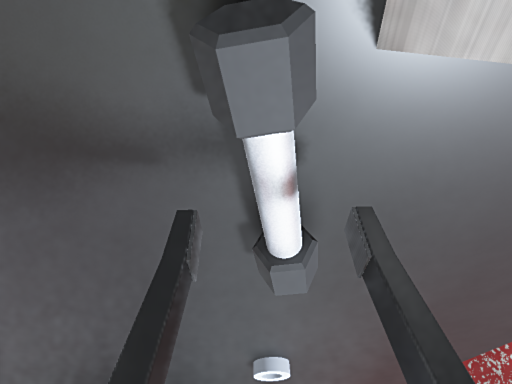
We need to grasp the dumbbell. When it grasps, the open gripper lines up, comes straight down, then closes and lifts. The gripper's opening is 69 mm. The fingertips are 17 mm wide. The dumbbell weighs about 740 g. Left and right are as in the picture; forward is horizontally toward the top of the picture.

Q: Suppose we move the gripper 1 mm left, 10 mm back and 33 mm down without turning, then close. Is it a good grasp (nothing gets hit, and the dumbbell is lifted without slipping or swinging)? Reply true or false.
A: true

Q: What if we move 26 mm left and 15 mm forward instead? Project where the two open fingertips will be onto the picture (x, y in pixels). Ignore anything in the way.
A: [134, 199] and [295, 196]

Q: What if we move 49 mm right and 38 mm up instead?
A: [317, 296] and [496, 292]

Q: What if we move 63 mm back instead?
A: [214, 285] and [325, 282]
